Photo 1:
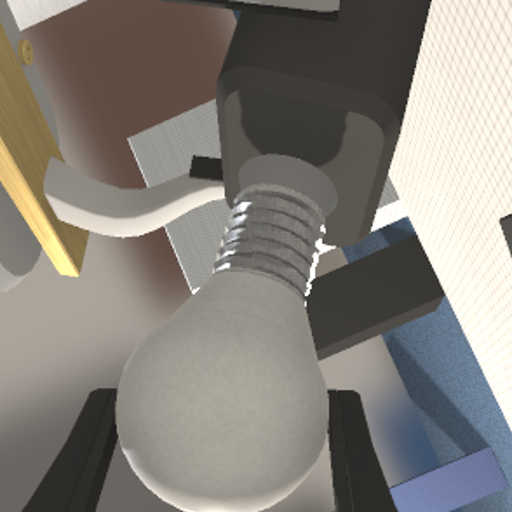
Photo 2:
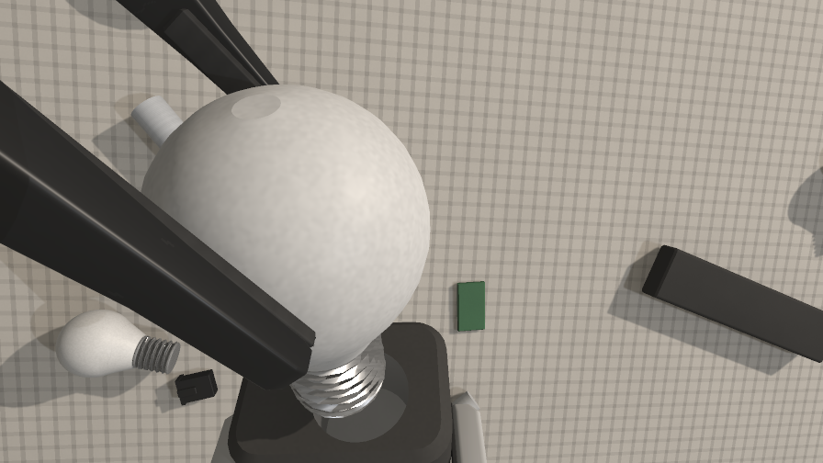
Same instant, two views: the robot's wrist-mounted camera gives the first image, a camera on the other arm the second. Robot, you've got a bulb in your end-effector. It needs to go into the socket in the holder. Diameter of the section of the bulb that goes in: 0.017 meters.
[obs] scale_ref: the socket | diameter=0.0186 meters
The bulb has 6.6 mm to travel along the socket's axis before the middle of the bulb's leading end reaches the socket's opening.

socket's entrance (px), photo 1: (287, 190)
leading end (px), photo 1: (280, 212)
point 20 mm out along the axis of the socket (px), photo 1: (260, 287)
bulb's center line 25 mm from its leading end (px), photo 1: (243, 341)
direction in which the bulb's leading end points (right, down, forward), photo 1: [0.25, -0.93, 0.26]
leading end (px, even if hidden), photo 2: (340, 374)
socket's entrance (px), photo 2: (359, 391)
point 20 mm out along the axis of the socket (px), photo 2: (344, 334)
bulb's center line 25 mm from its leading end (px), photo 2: (313, 288)
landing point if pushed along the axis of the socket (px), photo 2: (345, 391)
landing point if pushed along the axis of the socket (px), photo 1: (289, 180)
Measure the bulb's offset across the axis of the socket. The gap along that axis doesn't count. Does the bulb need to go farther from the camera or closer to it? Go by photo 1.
Farther from the camera, by 2.8 mm.
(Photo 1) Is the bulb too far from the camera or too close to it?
Too close to the camera, by 2.8 mm.
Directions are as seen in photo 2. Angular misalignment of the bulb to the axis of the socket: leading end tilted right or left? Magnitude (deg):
0°
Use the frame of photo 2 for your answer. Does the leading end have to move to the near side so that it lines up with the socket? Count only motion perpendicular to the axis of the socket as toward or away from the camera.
yes
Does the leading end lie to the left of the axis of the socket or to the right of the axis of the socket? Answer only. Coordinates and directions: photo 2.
left
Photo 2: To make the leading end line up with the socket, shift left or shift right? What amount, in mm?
2.6 mm right
